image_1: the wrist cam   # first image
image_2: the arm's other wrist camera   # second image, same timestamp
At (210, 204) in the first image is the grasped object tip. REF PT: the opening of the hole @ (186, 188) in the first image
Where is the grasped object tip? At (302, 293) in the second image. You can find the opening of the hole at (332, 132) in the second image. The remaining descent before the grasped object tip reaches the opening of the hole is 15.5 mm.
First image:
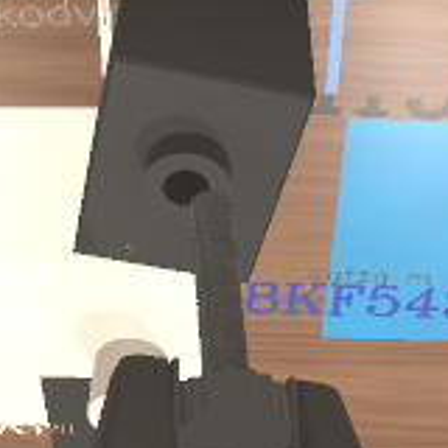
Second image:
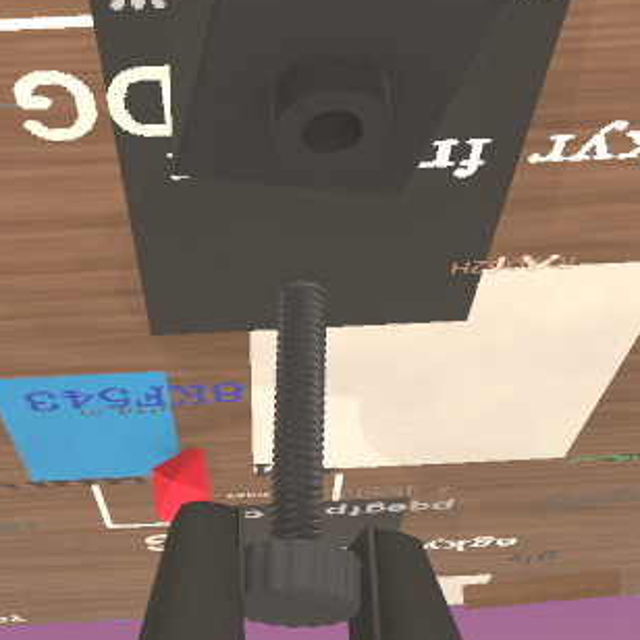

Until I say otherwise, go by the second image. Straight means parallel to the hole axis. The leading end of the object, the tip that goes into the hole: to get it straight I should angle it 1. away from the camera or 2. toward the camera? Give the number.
2

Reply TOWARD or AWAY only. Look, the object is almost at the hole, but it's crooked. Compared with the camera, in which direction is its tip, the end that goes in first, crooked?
AWAY

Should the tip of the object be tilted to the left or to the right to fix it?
The tip should be tilted to the left.

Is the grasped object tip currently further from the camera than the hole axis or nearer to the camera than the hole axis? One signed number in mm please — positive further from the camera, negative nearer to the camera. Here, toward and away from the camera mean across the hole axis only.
10.0

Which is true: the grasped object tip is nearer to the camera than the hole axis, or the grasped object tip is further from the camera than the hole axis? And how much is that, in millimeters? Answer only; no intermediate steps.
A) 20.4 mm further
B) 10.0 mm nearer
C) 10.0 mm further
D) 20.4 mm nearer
C

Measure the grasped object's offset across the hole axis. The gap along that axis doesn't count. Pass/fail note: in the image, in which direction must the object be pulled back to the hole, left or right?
Right

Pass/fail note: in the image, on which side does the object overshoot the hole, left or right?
Left
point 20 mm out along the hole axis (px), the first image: (180, 278)
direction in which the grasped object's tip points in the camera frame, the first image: [-0.04, -0.77, 0.64]
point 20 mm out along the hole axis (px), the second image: (345, 277)
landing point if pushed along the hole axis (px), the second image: (295, 187)
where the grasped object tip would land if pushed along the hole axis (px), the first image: (212, 136)
